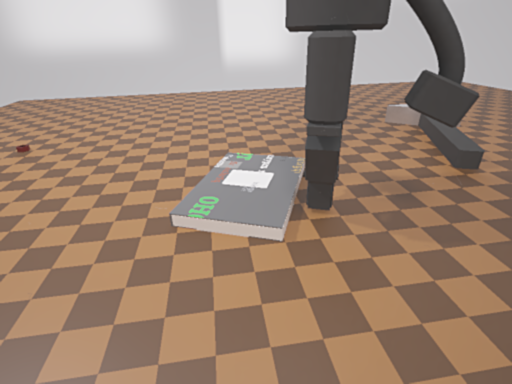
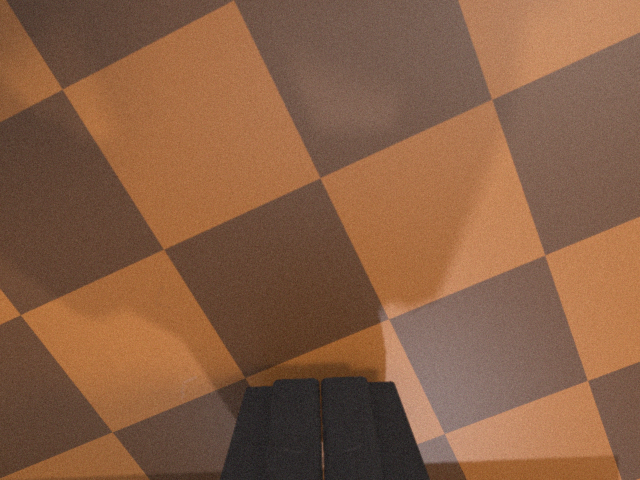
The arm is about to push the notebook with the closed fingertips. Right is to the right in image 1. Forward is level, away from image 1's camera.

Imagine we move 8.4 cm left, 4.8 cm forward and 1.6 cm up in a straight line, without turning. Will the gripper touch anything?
Yes
